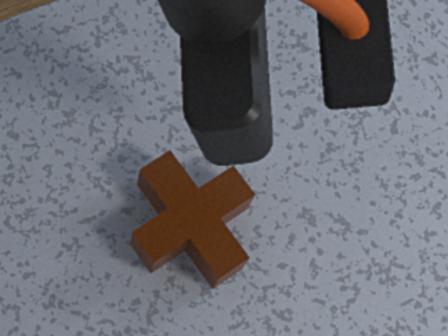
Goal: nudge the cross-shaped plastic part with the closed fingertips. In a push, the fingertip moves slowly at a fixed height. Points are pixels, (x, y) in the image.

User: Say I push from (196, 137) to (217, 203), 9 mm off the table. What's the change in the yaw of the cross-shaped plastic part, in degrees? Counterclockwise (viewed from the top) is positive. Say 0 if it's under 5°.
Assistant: -19
